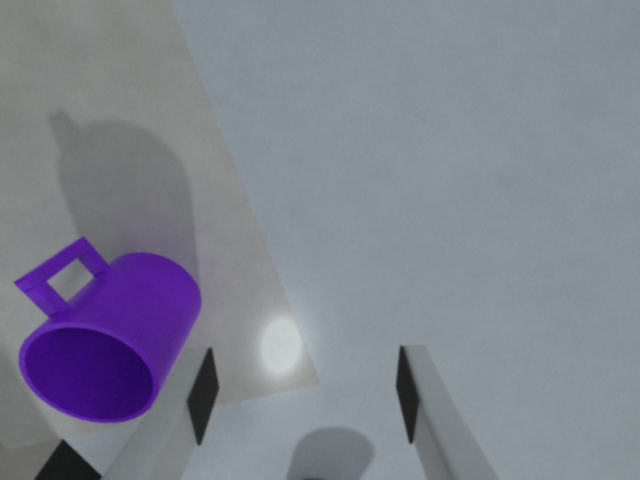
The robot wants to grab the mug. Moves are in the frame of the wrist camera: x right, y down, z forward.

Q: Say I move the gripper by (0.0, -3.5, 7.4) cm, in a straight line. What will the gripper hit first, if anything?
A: Nothing

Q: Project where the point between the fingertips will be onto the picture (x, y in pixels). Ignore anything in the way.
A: (311, 259)

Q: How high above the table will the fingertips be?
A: 6.6 cm
